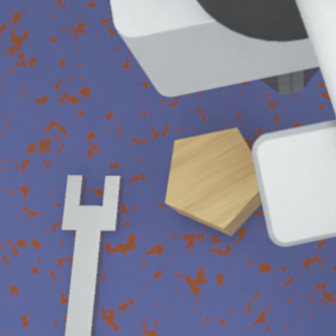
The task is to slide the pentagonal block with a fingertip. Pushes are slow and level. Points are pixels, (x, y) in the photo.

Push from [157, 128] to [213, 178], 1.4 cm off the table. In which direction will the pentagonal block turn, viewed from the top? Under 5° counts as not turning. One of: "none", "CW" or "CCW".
none
